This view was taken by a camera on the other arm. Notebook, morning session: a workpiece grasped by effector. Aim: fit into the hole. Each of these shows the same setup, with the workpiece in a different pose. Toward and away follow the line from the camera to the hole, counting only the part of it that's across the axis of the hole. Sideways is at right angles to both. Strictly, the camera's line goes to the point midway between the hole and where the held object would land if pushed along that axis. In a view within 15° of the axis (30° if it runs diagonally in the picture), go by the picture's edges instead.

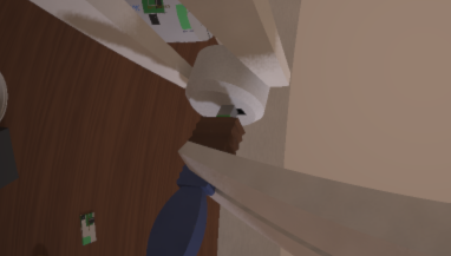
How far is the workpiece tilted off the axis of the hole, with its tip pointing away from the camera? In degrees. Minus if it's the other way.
13.2
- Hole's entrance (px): (236, 111)
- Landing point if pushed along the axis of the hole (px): (230, 107)

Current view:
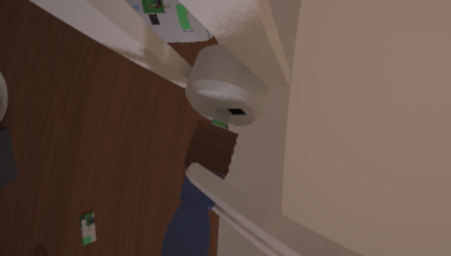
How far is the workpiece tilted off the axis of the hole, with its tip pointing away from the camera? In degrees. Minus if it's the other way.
0.5
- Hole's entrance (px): (236, 111)
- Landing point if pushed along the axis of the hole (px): (223, 109)
